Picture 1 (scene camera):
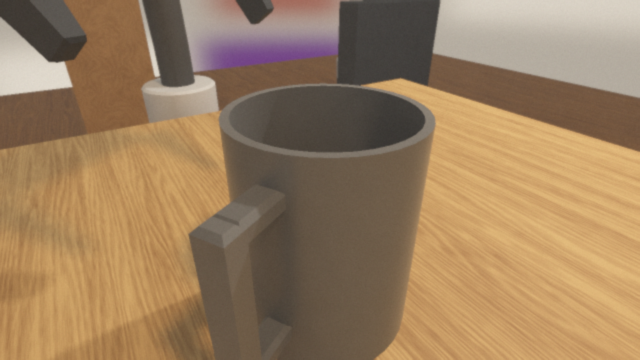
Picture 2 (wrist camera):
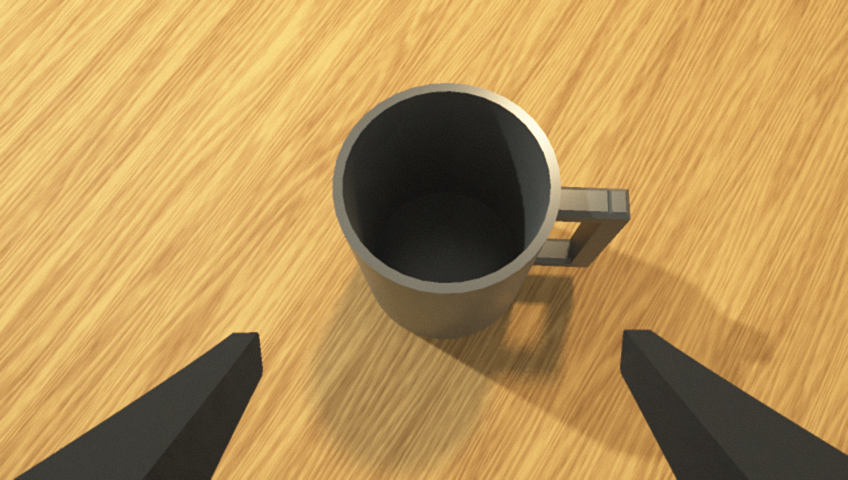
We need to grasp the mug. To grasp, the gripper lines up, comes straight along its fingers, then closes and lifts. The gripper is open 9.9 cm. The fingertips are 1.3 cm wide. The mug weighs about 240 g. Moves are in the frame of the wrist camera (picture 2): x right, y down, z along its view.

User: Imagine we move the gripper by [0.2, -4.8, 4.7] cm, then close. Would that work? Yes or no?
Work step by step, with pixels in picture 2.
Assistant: Open fingertips: [302, 193] and [582, 189]
Their height above the table: 9.4 cm
Way in: clear.
The fingers overlap it by 1.0 cm from their tips.
Width at the pads: 7.9 cm
Once gripped, the pads press on it head-on.
Weight: about 240 g
Center of mass: [459, 234]
The pads can hold that.
Answer: Yes
